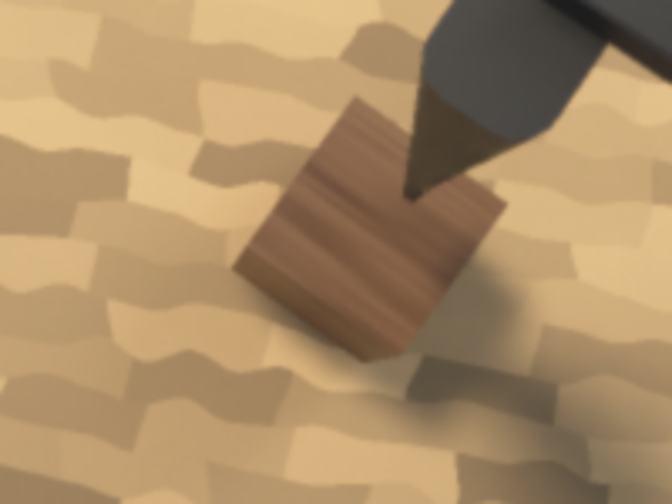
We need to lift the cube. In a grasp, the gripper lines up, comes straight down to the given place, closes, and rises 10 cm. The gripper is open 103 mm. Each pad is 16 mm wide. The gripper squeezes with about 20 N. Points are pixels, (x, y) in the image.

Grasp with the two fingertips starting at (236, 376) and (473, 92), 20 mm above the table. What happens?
It's held firmly, and lifts cleanly.
